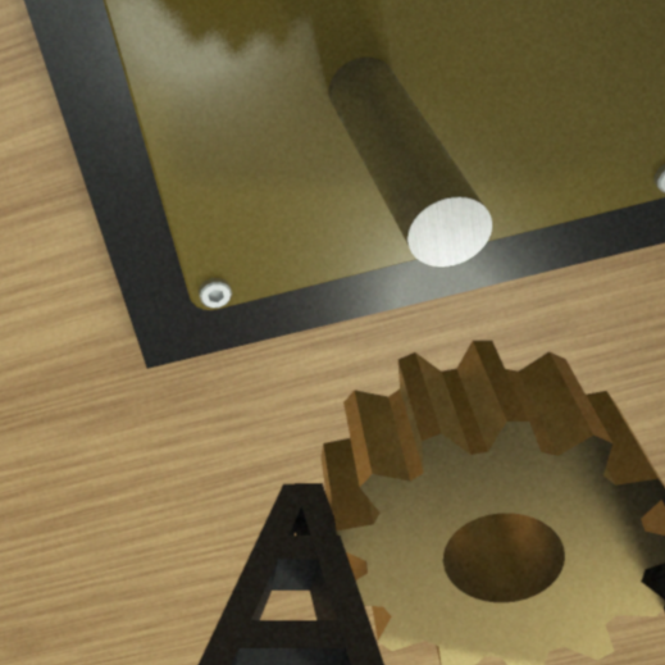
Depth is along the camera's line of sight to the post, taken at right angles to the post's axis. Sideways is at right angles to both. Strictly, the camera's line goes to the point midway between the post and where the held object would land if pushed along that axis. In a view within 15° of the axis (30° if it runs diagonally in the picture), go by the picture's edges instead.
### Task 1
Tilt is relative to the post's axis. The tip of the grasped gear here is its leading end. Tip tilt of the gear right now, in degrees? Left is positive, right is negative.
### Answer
-3°
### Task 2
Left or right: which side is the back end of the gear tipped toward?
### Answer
Left
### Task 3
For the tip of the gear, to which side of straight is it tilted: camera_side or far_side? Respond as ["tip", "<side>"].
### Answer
["tip", "far_side"]
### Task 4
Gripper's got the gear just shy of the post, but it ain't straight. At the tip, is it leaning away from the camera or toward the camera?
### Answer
Away
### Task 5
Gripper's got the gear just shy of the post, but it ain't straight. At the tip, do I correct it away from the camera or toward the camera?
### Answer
Toward
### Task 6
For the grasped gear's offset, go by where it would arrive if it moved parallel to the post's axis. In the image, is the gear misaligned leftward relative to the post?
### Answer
Yes
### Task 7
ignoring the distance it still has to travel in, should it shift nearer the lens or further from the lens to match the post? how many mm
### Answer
nearer the lens, 4.4 mm
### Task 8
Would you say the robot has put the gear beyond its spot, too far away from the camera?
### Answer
Yes
